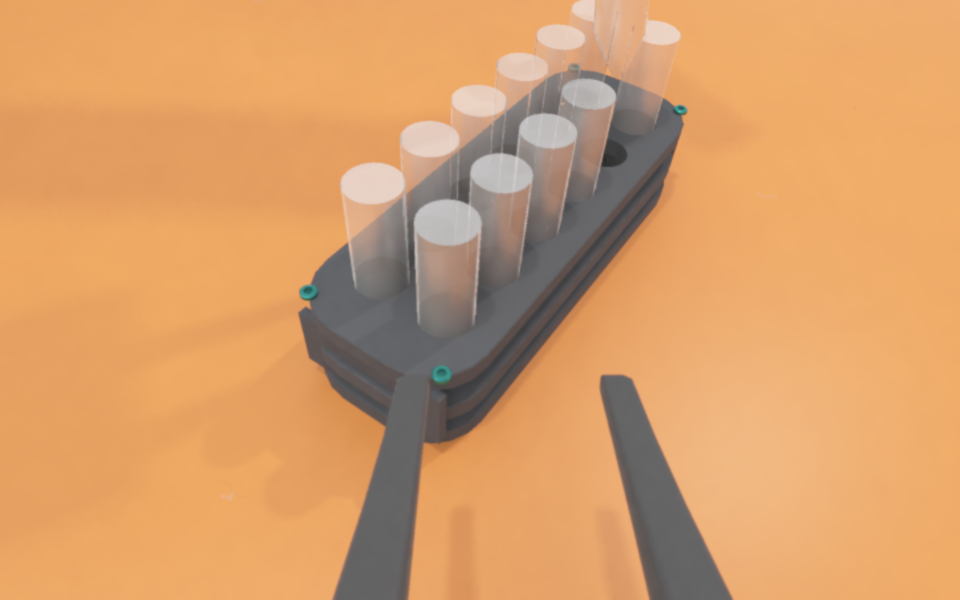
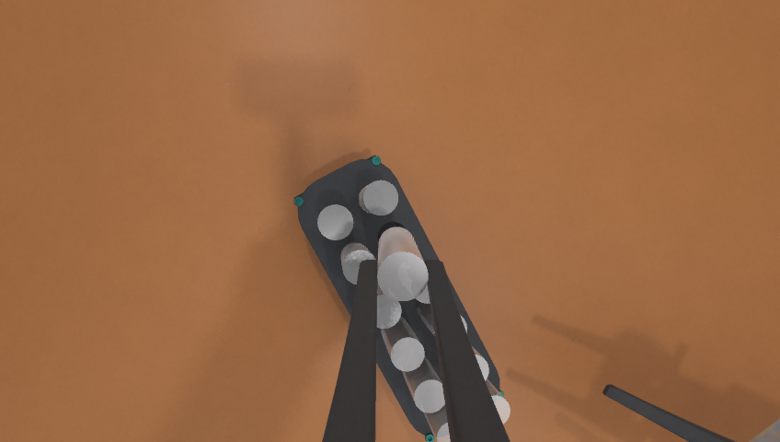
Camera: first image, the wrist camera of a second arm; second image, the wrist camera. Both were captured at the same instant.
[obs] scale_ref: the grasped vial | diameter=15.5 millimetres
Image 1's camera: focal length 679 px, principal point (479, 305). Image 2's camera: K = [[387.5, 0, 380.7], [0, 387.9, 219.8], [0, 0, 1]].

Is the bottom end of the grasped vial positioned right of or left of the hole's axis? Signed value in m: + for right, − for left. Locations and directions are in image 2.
-0.003
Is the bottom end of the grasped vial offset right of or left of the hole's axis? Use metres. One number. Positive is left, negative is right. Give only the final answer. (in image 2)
0.003
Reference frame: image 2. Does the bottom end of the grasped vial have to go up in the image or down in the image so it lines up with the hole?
down
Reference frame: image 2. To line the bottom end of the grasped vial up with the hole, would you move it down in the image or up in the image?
down
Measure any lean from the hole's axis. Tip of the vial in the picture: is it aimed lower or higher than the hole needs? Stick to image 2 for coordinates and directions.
higher
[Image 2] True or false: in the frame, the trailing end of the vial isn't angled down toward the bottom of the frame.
False
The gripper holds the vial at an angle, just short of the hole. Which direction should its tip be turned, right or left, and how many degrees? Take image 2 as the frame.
Left, 7 degrees
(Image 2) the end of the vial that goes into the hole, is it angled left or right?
right
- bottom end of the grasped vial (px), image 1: (617, 74)
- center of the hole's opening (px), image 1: (603, 152)
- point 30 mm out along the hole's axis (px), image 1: (622, 72)
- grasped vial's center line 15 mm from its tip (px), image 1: (620, 27)
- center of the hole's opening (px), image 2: (392, 236)
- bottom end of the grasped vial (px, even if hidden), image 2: (395, 238)
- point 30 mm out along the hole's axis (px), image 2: (403, 241)
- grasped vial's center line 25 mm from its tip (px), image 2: (397, 250)
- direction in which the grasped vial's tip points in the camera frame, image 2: [0.00, -0.14, 0.99]
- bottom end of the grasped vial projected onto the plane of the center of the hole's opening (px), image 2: (387, 234)
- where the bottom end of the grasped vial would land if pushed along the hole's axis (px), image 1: (601, 146)
